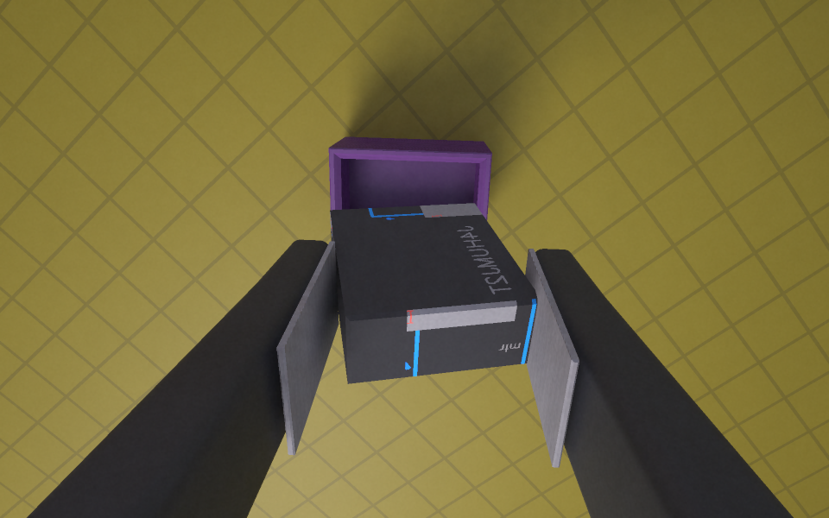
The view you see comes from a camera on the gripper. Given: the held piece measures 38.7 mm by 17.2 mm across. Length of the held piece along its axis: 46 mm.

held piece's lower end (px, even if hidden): [402, 233]
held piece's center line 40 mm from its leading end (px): [437, 324]
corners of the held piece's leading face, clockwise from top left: [332, 211], [470, 204], [465, 254], [335, 263]
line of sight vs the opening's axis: 13°
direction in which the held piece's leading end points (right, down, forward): [-0.21, -0.52, 0.83]
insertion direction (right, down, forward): [0.03, -0.34, 0.94]

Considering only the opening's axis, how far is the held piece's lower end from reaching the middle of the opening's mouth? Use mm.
Hard to tell from nearly end-on: about 32 to 51 mm. A side view would settle it.
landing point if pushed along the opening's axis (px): [409, 204]

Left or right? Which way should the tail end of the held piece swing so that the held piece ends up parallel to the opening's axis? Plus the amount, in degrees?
left, 14°

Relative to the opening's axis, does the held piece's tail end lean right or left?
right

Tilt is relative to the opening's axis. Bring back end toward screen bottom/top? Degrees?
Toward screen top, 12°

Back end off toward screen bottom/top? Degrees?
Toward screen bottom, 12°

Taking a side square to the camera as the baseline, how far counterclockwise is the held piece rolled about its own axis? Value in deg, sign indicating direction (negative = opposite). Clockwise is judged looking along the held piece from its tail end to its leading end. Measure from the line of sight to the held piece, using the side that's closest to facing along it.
-20

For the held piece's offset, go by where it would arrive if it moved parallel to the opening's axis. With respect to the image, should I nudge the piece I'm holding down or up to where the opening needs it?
up
